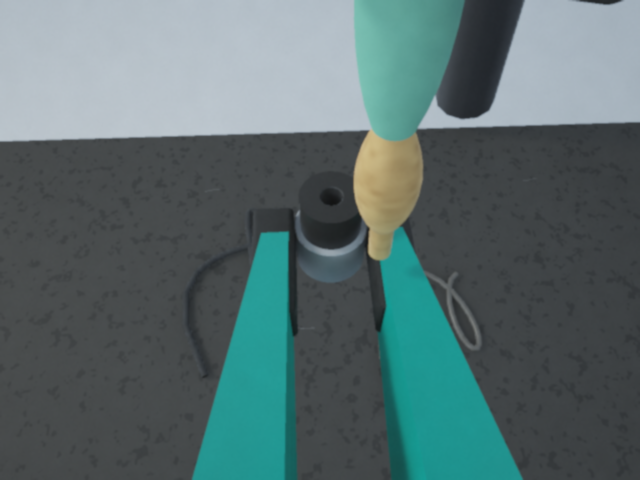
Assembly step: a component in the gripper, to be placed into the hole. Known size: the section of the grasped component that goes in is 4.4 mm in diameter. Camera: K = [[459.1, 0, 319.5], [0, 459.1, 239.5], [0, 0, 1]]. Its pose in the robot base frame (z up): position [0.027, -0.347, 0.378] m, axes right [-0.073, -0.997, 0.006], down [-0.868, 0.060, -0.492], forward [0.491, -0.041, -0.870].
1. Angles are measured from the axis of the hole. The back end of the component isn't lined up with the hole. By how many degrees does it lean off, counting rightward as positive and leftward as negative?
-2°
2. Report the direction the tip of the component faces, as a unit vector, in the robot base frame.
[-0.05, -0.05, -1.00]
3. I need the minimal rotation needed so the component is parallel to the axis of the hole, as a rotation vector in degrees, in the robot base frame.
[3, 1, 0]
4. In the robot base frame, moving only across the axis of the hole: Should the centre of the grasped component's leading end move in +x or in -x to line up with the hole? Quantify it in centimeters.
1.57 cm +x
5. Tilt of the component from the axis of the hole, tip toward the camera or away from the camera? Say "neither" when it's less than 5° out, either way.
neither
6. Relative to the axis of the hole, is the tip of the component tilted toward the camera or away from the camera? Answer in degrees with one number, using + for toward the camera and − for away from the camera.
-1
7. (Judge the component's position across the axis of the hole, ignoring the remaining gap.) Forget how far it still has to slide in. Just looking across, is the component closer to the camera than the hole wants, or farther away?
closer
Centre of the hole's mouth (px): [331, 196]
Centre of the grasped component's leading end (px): [379, 251]
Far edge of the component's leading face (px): [379, 241]
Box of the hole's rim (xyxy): [319, 187, 342, 205]
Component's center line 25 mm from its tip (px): [389, 167]
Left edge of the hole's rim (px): [320, 195]
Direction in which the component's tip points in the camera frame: [0.05, 0.53, 0.85]
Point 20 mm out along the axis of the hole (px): [332, 127]
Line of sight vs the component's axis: 31°
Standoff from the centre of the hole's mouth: 0.16 cm
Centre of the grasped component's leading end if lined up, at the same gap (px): [331, 191]
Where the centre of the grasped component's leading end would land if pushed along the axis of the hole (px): [378, 255]
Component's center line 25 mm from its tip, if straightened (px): [395, 164]
